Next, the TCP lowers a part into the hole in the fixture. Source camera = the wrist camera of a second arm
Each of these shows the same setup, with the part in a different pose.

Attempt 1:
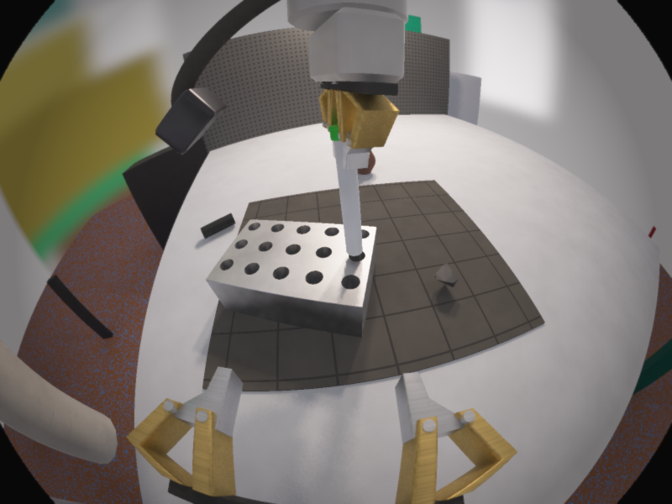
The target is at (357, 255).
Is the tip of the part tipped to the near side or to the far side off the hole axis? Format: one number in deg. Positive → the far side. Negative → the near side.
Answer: -6.6

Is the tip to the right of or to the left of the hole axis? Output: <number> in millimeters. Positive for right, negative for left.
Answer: -2

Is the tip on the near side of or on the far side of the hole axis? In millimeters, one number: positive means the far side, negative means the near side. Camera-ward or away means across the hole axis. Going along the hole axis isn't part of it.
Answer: -1

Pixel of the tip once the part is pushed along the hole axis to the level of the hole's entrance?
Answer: (354, 256)

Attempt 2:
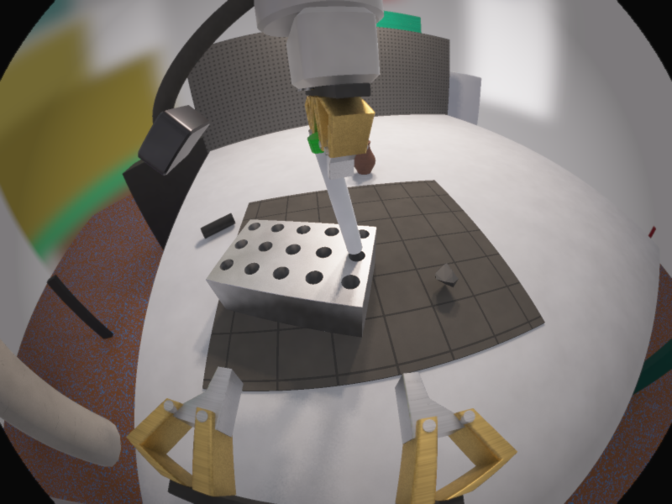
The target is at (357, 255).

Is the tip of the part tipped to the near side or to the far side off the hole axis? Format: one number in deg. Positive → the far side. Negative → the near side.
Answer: 3.1

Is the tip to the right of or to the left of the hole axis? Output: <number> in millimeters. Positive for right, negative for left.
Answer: -2

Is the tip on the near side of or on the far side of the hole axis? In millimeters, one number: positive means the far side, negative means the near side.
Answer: 4

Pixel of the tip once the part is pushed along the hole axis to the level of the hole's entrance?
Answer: (355, 252)

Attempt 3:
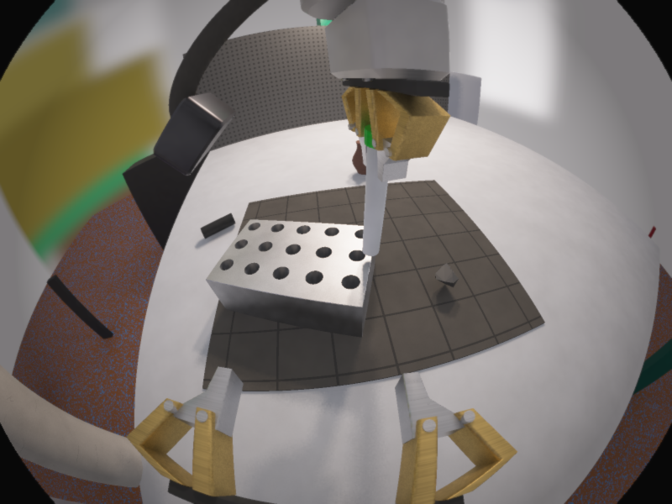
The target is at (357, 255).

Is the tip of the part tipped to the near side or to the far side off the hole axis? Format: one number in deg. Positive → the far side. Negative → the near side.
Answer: 6.2

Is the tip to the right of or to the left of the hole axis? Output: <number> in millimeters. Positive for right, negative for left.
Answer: 11

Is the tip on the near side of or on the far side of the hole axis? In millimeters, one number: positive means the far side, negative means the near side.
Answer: -2

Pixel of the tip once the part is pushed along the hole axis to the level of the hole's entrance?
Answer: (370, 257)

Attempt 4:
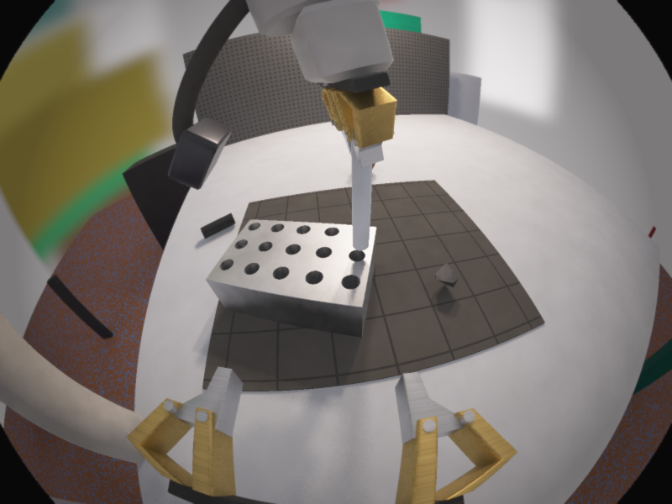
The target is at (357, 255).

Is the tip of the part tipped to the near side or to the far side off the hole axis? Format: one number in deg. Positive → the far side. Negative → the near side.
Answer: -3.3

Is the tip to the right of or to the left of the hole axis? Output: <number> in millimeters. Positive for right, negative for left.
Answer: 3

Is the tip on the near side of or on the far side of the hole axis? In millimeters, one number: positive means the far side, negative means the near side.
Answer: 1

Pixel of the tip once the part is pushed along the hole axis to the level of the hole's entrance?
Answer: (360, 254)
